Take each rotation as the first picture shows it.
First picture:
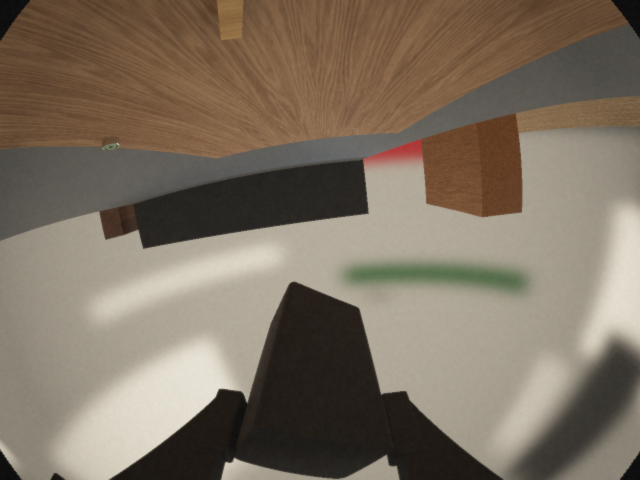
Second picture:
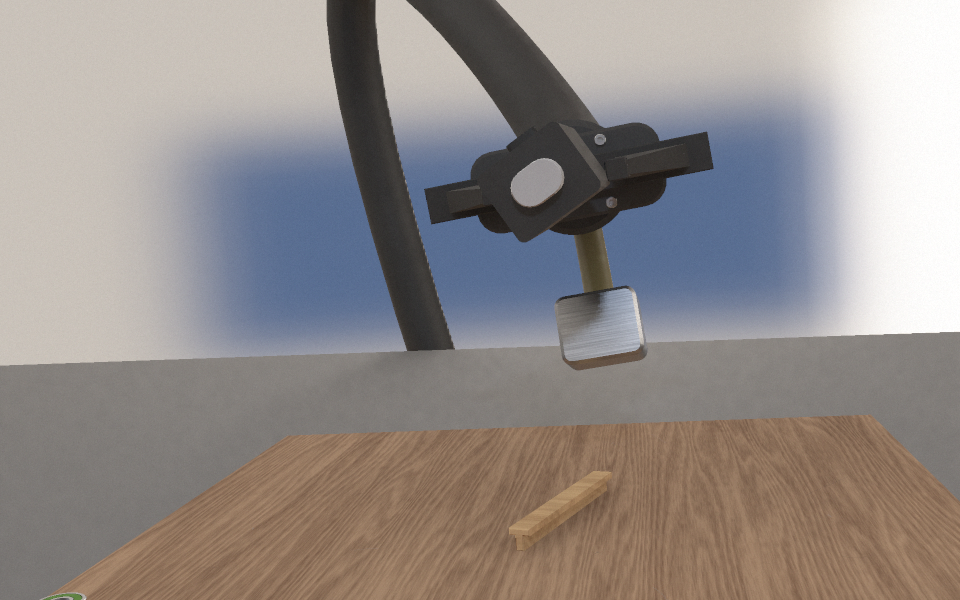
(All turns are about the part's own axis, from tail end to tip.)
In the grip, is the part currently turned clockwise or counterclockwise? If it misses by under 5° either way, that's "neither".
Clockwise
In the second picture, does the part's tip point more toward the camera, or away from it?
Toward
